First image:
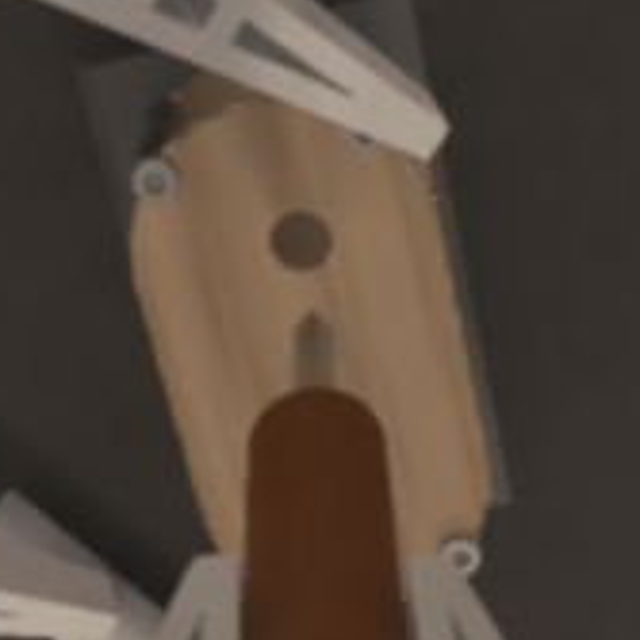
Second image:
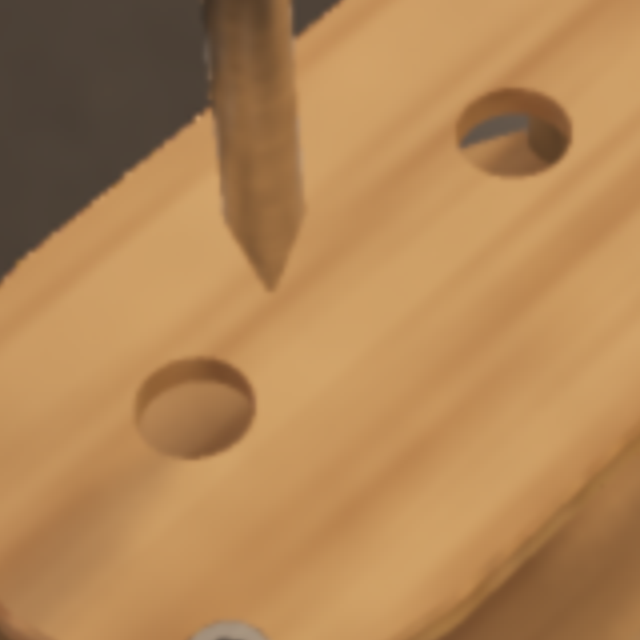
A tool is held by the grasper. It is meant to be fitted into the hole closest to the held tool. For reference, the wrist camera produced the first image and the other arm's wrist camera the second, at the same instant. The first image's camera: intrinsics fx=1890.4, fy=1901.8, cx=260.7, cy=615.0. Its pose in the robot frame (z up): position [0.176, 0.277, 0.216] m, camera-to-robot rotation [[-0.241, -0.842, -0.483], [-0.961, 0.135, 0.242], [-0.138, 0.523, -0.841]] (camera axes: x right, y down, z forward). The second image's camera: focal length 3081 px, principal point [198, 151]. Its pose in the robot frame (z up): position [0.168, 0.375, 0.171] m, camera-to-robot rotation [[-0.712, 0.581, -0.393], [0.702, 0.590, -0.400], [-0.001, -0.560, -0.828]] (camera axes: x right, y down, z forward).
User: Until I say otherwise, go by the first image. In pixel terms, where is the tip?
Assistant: [312, 312]
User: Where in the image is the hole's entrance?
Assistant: [300, 241]
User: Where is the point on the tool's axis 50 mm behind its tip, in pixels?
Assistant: [320, 545]
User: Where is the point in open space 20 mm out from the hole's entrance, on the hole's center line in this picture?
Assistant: [302, 309]
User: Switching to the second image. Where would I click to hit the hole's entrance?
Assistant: [194, 407]
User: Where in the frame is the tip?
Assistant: [270, 287]
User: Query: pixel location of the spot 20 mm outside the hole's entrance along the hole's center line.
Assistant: [156, 175]
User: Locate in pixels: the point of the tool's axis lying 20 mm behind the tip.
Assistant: [248, 36]
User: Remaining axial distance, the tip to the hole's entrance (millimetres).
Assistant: 4.9 mm
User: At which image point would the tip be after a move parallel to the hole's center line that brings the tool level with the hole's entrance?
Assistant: [277, 341]
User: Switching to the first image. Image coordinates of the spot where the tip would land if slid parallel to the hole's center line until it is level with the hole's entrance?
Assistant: [311, 295]
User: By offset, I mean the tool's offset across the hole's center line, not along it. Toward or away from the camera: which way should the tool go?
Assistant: Toward the camera
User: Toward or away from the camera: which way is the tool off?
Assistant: Away from the camera
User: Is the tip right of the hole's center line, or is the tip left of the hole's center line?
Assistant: Right
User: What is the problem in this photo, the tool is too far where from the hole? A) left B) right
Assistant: B
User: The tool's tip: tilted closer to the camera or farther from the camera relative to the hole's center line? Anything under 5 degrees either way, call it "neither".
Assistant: neither
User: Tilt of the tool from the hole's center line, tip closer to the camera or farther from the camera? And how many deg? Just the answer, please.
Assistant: Closer, 1 degree
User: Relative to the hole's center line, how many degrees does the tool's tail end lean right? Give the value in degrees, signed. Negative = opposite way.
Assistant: 0
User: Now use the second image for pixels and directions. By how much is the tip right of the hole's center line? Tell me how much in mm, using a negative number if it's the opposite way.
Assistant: +5.0
